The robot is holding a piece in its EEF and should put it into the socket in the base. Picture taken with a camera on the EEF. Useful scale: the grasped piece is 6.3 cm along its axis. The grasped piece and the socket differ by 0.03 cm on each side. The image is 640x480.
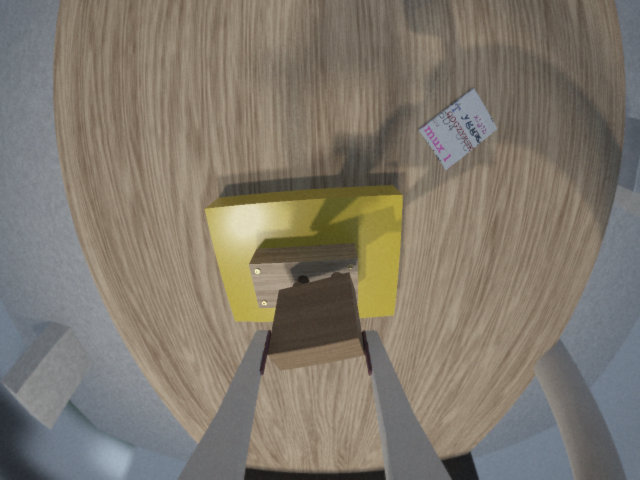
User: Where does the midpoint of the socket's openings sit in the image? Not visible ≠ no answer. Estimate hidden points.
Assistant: (322, 280)

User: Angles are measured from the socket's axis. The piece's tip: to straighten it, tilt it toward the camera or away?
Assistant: Away, by 5°.

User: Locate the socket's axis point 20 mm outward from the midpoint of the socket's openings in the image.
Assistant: (322, 296)

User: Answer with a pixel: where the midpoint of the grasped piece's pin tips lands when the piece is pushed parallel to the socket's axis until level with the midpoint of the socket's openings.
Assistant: (317, 276)

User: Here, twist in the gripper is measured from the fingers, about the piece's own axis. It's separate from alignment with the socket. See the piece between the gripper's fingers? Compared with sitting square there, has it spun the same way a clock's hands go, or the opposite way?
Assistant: It has spun the opposite way to a clock's hands, by 18°.

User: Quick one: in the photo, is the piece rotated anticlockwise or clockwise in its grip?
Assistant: It's rotated anticlockwise in its grip.

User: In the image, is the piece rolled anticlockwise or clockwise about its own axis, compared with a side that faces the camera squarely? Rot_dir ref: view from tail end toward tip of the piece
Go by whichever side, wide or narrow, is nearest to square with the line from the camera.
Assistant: Anticlockwise

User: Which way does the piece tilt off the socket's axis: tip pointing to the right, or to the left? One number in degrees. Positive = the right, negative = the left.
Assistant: -1

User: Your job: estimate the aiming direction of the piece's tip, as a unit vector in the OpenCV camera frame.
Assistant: [0.00, -0.50, 0.87]

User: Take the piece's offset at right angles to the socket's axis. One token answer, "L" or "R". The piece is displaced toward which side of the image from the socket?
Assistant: L

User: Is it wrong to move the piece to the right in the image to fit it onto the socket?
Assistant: No

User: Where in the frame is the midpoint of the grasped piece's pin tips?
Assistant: (317, 281)

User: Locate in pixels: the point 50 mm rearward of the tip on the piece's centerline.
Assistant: (316, 338)

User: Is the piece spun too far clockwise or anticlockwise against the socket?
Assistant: anticlockwise

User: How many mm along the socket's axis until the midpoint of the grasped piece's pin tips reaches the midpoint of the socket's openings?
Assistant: 6.5 mm

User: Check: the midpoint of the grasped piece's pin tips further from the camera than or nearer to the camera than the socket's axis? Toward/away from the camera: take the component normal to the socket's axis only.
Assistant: Nearer

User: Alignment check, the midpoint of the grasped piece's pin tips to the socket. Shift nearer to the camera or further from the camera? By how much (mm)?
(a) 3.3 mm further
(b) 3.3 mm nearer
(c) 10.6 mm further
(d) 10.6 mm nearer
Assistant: a

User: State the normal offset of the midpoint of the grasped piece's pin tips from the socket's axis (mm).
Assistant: 4.9 mm
